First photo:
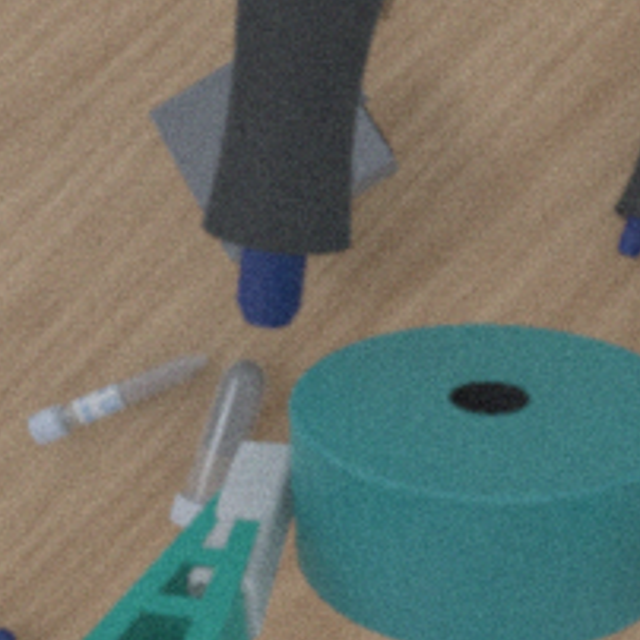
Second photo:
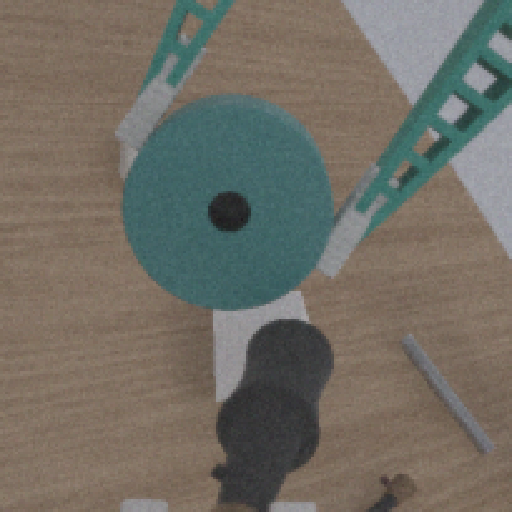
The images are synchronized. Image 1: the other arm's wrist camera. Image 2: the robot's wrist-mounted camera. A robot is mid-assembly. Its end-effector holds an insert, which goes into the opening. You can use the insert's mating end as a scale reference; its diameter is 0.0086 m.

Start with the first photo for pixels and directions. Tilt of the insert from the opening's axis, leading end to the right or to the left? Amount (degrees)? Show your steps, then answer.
Leading end at (267, 320)
30 mm back along its center line: (295, 92)
If it were straight, that would be at (263, 92)
The difference has a component of 30.2 px to the right
At about 8.02 px/mm, that's 30.2 / 8.02 = 3.8 mm
Its tail end leans asin(3.8 / 30) = 7° that way, so its leading end points to the left
Answer: left, 7°

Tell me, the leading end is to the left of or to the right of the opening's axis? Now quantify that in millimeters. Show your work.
Leading end at (267, 320), opening at (489, 397)
Gap along the axis ≈ 1.8 mm
Pushed straight in, it lands at (267, 333)
Its miss has a component of 221.4 px to the left
Scale that way ≈ 8.16 px/mm
Offset = 221.4 / 8.16 = 27.1 mm
Answer: left, 27.1 mm

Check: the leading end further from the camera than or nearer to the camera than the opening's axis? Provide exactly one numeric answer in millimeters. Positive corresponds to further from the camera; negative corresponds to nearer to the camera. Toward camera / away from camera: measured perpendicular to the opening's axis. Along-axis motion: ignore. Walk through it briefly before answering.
The first photo: leading end at (267, 320), opening at (489, 397)
The second photo: leading end at (295, 339), opening at (229, 212)
Let g be the gap along the axis, d the offset away from the first photo's camera, and s the offset to the right in the first photo
s ≈ -27.1 mm
In the first photo it looks 8.6 mm out along the axis: 0.9 g + 0.42 d + 0.05 s = 8.6
In the second photo it looks 26.4 mm out along the axis: 0.25 g + 0.92 d - 0.3 s = 26.4
Solving: g = 2.1 mm, d = 19.3 mm
Answer: 19.3

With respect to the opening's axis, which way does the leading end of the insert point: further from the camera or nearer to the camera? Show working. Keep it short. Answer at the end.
If it were straight, the insert would be seen about 68° from end-on
It's seen about 71° from end-on
Its tail end leans 71 - 68 = 3° further from the camera, so its leading end points nearer to the camera
Answer: nearer
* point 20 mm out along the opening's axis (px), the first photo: (494, 234)
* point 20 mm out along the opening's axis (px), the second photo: (225, 236)
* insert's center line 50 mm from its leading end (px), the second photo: (264, 441)
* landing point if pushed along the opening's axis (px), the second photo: (295, 336)

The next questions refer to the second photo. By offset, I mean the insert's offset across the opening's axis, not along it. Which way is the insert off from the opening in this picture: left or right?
right

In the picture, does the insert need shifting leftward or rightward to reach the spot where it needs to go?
It needs shifting leftward.
